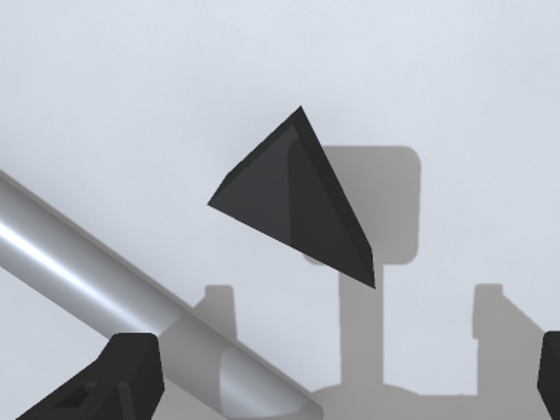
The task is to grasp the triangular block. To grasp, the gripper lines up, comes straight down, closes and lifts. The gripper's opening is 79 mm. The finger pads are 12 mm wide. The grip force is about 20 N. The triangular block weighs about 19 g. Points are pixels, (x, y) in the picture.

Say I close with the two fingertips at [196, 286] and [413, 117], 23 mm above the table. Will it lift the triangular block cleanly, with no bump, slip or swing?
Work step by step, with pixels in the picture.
Way in: clear.
The fingers overlap it by 4 mm from their tips.
Width at the pads: 24 mm
Once gripped, the pads press on it about 20° from head-on.
Weight: about 19 g
Center of mass: [297, 192], 1 mm horizontally from the middle of where it's gripped
The pads can hold that.
Answer: Yes.
